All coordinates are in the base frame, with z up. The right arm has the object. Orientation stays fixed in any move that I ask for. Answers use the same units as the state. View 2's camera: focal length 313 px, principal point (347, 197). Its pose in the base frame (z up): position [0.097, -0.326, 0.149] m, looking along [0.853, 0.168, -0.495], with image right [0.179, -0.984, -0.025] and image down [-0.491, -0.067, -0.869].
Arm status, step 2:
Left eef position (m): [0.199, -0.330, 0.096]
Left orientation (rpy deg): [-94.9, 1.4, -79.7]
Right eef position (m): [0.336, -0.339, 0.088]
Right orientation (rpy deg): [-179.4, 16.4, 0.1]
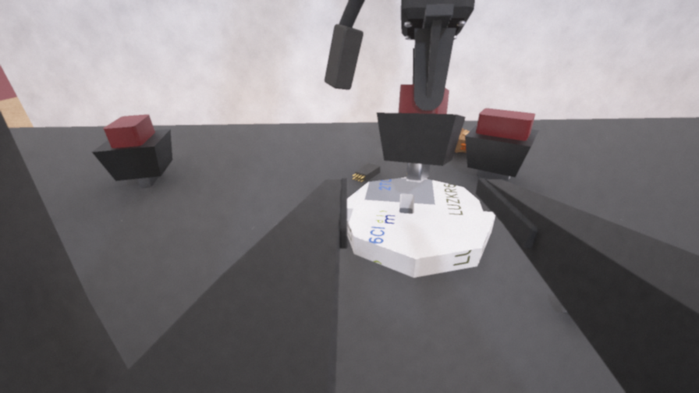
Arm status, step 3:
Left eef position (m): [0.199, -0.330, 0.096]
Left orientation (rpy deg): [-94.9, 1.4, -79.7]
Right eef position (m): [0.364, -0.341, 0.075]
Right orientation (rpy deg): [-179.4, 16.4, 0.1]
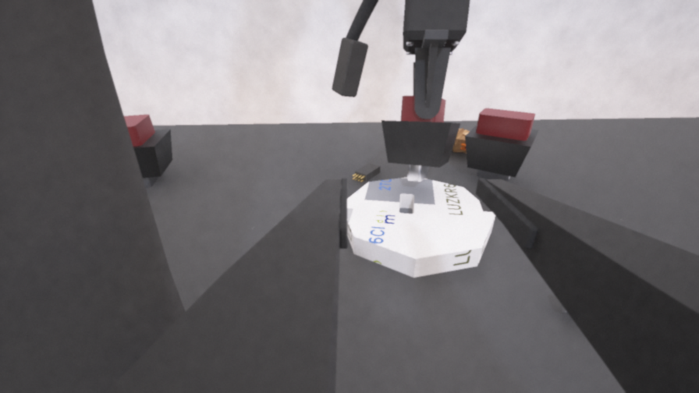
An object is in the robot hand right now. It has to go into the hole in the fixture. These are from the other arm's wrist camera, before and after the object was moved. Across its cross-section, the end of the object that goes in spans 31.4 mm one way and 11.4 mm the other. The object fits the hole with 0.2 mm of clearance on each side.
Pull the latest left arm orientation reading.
[-94.9, 1.4, -79.7]
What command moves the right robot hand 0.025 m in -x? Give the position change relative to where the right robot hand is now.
[-0.025, 0.000, 0.000]
